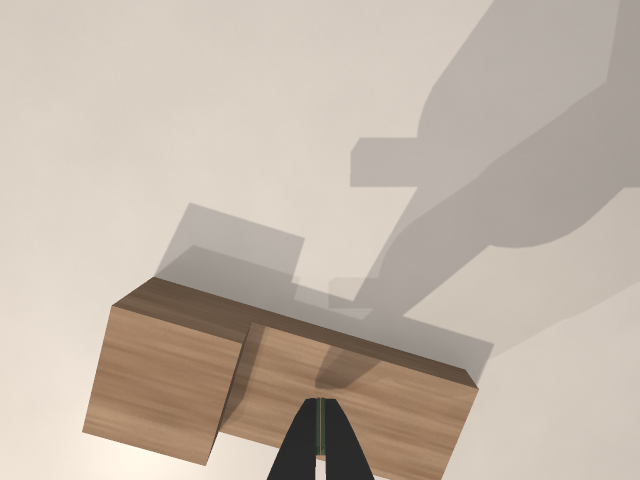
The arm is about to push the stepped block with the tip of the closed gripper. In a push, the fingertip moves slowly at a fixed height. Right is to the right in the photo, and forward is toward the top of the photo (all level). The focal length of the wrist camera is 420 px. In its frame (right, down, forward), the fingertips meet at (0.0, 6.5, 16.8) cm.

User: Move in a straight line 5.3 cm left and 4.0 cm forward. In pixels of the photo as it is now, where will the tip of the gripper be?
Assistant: (181, 307)

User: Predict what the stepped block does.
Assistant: It slides, and turns counterclockwise by about 10° (seen from above).

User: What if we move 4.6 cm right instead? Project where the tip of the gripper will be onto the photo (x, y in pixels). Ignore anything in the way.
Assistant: (435, 402)

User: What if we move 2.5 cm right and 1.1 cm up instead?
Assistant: (386, 418)

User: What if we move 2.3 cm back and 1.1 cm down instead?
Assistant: (320, 435)
